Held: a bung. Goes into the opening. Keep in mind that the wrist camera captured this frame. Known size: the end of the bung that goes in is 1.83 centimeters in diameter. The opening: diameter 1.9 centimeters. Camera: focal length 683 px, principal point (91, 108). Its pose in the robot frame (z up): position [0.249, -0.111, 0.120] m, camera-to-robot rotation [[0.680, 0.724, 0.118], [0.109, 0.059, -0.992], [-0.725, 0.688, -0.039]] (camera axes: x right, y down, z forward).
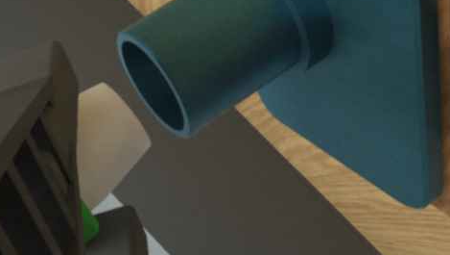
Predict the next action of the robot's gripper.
Tilt the bung's back end 5° up in the image and 3° toward the camera, pivoting on its leading end. Shift the bung 1.6 mm up in the image and 3.1 mm away from the camera. Then slide it straight in.
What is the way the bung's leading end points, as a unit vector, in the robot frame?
[0.11, -0.09, -0.99]
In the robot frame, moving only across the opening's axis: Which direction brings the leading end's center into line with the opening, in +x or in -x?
-x
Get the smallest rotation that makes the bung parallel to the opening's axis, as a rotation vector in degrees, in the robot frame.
[-2, -5, 0]
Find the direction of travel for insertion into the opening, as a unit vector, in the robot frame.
[0.20, -0.12, -0.97]
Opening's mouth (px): (151, 86)
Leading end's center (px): (125, 114)
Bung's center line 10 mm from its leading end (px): (79, 150)
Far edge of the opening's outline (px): (140, 94)
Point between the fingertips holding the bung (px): (64, 160)
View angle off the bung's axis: 80°
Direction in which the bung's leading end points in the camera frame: [0.78, -0.61, 0.14]
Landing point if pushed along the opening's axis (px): (160, 91)
